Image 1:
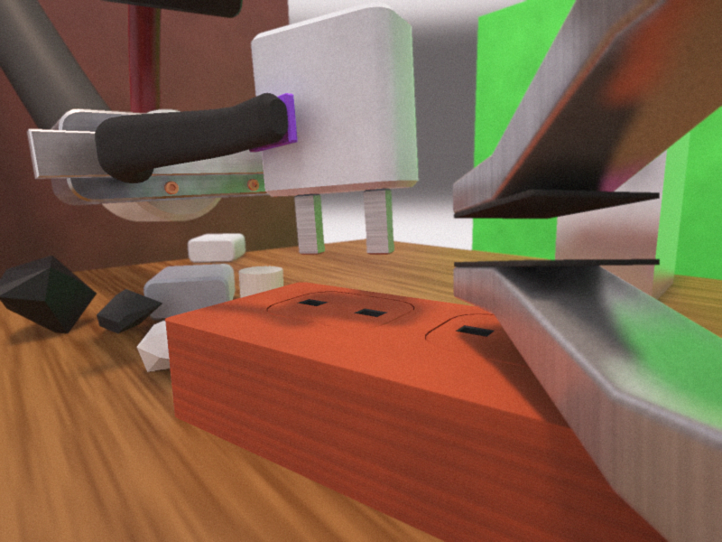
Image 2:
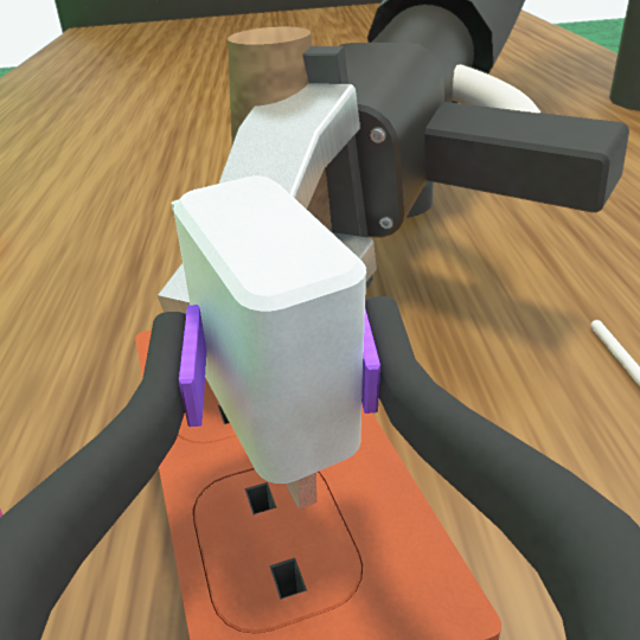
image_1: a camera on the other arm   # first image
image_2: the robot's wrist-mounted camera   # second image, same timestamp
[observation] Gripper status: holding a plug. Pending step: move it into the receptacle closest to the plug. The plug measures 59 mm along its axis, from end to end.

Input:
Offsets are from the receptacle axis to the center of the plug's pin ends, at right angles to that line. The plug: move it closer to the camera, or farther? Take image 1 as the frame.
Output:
Farther
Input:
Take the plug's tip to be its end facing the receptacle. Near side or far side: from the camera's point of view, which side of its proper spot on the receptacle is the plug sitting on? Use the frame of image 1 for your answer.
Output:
Near side
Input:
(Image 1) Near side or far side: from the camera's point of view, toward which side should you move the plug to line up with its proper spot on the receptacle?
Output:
Far side
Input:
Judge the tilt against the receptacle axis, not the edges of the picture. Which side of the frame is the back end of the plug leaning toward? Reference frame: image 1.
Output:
Left
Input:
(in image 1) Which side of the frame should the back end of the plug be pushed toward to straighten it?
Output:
Right
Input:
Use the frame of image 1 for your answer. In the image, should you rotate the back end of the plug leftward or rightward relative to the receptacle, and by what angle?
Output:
Rightward, 3°
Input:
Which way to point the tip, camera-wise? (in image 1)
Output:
Away from the camera.
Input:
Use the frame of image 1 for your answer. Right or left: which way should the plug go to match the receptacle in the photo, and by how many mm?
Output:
Left, 1.8 mm
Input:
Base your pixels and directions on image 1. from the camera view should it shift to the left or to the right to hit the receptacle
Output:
to the left
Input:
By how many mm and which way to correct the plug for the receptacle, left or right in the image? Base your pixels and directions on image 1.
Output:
1.8 mm left
